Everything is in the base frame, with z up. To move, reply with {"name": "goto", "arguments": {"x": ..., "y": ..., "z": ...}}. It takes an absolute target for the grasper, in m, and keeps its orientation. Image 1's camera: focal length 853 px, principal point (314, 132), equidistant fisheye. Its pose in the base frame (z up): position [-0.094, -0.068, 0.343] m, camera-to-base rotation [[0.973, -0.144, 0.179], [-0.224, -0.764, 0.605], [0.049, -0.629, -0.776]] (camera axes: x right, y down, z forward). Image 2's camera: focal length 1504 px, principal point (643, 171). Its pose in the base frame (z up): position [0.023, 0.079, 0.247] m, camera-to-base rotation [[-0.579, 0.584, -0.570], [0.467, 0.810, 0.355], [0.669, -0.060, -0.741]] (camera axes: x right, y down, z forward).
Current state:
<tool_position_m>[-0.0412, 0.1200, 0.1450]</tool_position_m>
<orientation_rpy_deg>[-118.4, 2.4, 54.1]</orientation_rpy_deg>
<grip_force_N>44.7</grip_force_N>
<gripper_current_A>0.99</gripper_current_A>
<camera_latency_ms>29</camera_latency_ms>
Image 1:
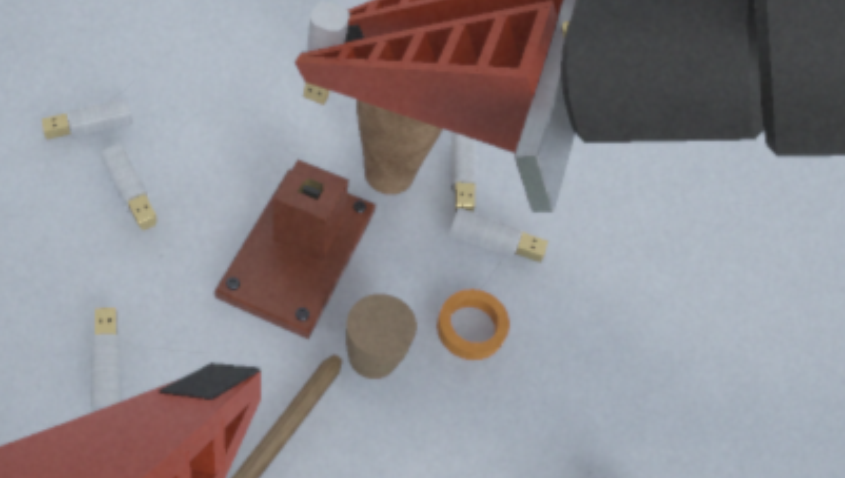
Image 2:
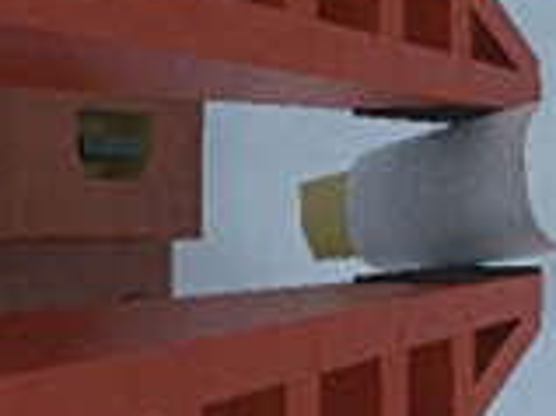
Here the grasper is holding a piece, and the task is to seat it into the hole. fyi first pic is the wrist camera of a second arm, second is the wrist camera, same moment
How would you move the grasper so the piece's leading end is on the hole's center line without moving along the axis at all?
{"name": "goto", "arguments": {"x": -0.0437, "y": 0.1092, "z": 0.1450}}
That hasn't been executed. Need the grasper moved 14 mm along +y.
{"name": "goto", "arguments": {"x": -0.0412, "y": 0.1340, "z": 0.1450}}
